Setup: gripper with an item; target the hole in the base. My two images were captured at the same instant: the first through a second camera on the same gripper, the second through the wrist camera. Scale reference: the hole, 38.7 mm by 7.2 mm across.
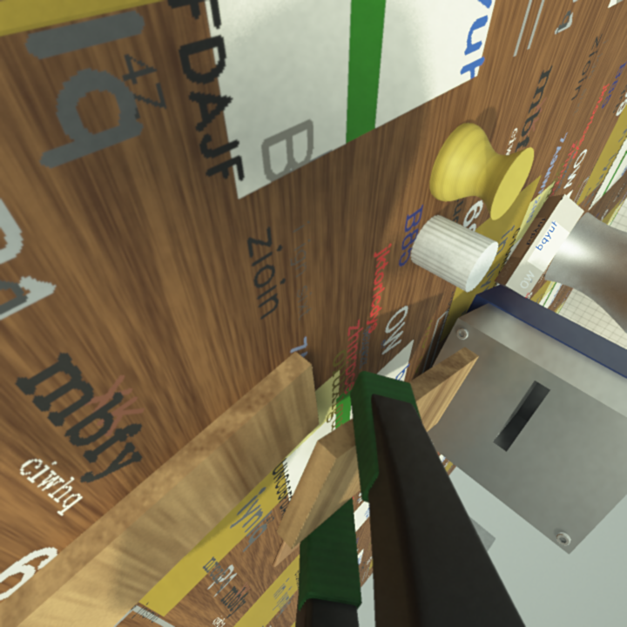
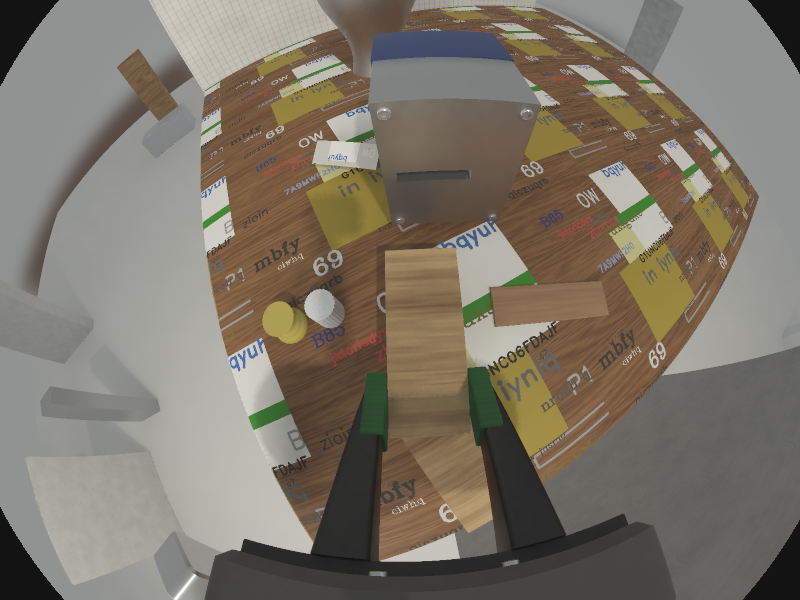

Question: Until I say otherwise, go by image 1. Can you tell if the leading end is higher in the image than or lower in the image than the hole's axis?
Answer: higher
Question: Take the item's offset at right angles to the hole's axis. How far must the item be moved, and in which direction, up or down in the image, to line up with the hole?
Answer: 19.2 mm down
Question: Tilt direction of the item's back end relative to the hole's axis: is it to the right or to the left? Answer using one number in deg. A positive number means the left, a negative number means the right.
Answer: 0
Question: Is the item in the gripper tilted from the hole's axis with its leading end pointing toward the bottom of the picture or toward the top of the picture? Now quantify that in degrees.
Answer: 0°
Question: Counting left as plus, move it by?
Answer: -21.8 mm
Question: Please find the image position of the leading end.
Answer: (450, 386)
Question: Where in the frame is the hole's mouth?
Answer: (520, 417)
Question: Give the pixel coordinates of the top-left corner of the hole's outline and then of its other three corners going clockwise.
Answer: (534, 380), (550, 389), (506, 451), (492, 441)
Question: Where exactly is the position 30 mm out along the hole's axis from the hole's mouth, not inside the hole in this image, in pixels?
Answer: (498, 444)
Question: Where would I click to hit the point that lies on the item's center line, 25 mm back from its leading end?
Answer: (424, 406)
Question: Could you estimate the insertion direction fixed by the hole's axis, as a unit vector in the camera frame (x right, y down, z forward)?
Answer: [0.64, -0.19, 0.74]
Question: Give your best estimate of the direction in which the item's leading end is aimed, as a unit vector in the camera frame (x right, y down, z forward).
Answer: [0.64, -0.19, 0.74]
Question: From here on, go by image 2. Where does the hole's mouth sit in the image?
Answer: (434, 175)
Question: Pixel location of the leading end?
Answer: (420, 251)
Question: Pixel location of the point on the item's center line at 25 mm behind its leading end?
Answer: (423, 295)
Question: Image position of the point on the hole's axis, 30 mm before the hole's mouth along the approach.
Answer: (440, 223)
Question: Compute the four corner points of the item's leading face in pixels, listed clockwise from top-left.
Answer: (384, 250), (455, 247), (454, 252), (386, 255)
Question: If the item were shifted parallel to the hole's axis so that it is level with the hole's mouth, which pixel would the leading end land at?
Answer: (417, 207)
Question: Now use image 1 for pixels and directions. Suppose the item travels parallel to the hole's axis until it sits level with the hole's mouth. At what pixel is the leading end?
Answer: (476, 366)
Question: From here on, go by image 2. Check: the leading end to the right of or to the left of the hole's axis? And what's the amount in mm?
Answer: 11.1 mm left
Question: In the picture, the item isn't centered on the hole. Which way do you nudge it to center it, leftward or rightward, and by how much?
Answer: Rightward, 11.1 mm
